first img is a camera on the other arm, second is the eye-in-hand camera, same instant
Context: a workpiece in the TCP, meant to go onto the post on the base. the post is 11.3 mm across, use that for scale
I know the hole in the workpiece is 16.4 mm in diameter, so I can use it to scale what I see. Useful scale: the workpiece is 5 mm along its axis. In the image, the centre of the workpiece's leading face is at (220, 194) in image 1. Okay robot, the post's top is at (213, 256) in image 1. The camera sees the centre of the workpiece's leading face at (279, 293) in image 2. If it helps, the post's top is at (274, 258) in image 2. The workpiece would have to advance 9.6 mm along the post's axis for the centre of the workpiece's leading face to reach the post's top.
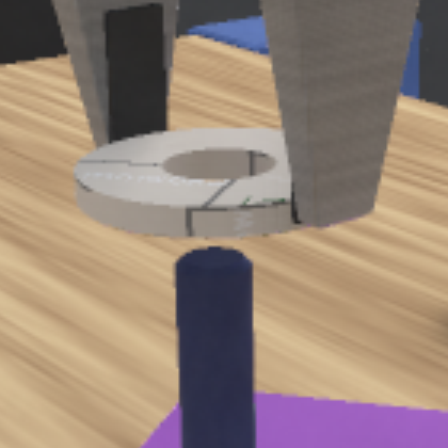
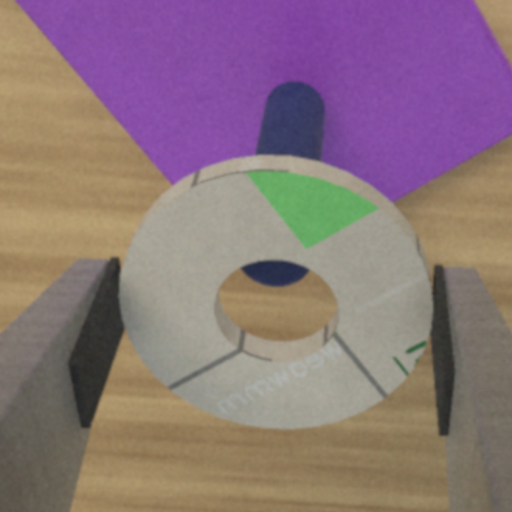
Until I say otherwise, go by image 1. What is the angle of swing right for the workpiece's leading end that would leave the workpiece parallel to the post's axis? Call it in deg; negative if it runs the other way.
0
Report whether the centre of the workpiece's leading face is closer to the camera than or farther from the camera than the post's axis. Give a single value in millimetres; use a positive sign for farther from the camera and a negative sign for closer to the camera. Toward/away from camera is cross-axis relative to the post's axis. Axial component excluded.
-1
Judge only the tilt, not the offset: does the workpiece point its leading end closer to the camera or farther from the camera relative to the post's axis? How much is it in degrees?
0 degrees
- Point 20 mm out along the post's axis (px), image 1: (208, 122)
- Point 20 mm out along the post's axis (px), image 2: (262, 342)
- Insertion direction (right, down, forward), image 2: [0.01, -0.60, 0.80]
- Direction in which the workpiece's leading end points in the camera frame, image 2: [0.01, -0.60, 0.80]
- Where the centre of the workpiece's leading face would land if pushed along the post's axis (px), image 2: (283, 255)
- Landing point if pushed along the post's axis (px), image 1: (221, 258)
